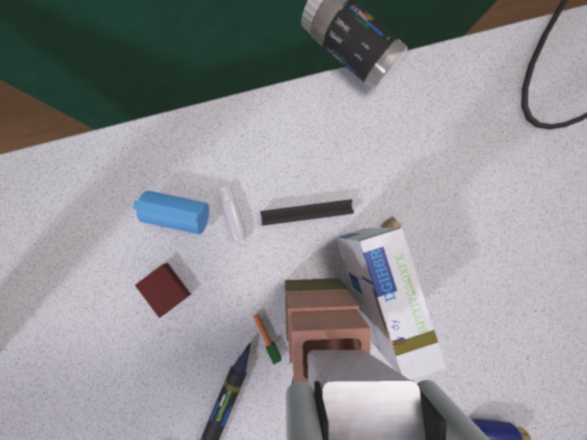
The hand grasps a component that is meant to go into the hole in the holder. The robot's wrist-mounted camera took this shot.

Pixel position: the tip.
[338, 372]

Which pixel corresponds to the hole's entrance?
[332, 358]

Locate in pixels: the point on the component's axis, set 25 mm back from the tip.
[349, 386]

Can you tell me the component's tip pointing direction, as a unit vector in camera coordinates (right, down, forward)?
[-0.02, 0.28, 0.96]

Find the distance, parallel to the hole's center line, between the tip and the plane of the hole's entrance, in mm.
15.8 mm

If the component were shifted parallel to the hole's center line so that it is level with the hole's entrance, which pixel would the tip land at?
[333, 357]

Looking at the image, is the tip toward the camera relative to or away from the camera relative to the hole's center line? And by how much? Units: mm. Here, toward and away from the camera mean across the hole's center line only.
0.7 mm toward

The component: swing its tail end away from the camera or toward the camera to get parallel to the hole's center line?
Away

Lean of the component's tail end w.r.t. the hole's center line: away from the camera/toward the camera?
Toward
